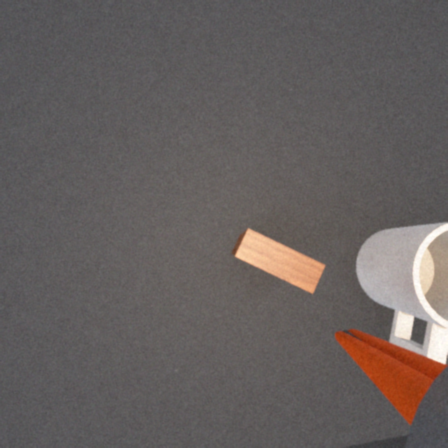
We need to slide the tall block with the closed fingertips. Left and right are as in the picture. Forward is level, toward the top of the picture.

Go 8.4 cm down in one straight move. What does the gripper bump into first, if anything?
The table
